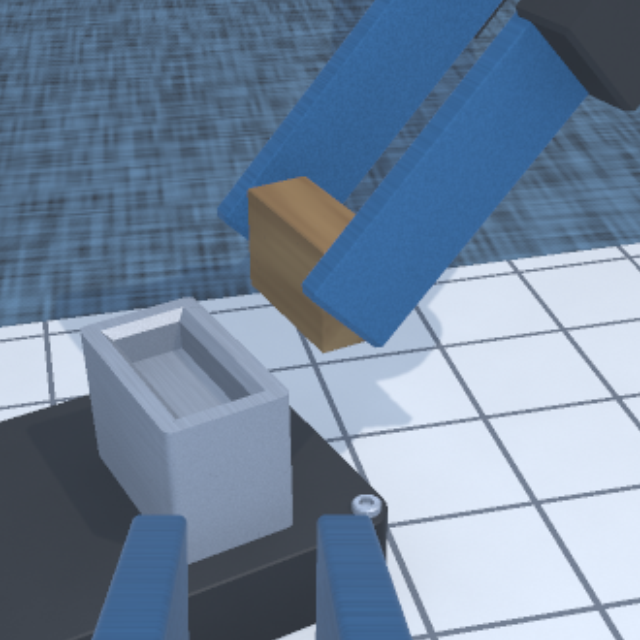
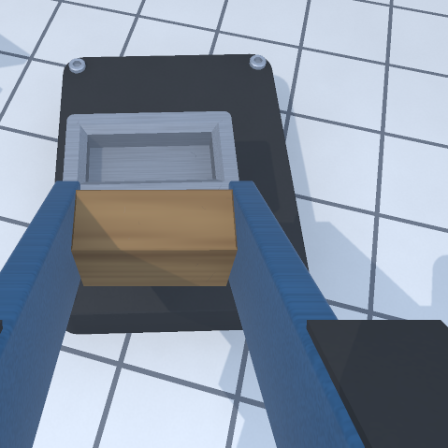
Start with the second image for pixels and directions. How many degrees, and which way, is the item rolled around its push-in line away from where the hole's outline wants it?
2° clockwise.

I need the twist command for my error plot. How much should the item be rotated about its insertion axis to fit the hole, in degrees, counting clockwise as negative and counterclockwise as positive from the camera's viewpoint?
2°

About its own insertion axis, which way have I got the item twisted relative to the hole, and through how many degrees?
Clockwise, through 2 degrees.

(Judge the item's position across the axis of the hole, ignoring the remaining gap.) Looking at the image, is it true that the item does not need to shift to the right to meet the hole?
Yes

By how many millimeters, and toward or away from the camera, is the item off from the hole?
32.4 mm toward the camera.

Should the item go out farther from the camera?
Yes
